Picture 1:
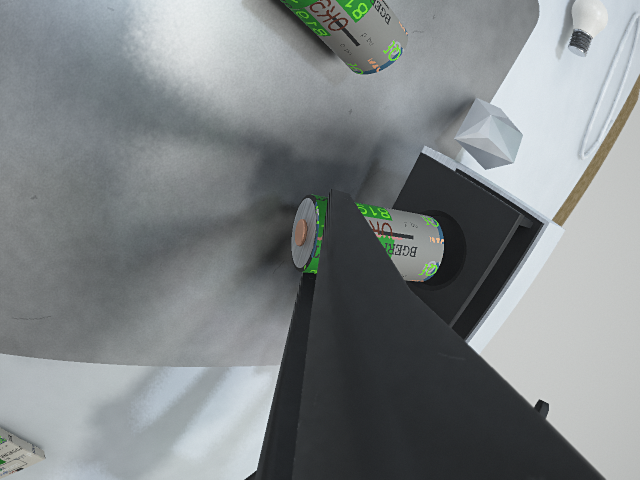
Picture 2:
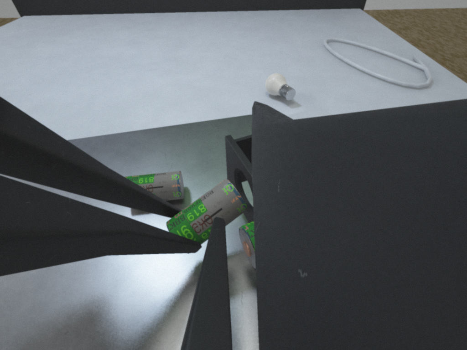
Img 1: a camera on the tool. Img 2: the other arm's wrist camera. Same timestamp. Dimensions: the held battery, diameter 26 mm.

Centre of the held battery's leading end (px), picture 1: (422, 248)
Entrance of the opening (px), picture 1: (430, 250)
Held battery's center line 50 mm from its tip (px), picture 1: (302, 232)
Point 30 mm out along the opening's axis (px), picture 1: (384, 247)
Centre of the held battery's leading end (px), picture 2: (237, 193)
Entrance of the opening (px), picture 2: (243, 190)
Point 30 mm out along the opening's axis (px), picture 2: (202, 204)
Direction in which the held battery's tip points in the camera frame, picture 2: [0.80, -0.59, 0.10]
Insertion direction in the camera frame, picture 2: [0.92, -0.30, 0.26]
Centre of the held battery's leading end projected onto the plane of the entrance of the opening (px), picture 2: (243, 191)
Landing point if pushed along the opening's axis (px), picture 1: (428, 248)

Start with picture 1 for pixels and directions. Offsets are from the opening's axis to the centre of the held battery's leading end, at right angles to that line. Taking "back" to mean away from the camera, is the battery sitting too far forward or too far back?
too far back

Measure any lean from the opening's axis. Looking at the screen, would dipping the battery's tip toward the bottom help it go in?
No

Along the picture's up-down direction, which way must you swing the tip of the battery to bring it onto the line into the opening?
Upward

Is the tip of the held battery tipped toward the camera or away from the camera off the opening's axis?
Toward

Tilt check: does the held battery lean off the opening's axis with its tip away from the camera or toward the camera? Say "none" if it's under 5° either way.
Toward

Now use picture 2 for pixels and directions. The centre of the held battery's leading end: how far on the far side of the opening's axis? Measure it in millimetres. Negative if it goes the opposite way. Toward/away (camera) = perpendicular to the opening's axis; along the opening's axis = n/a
0.7
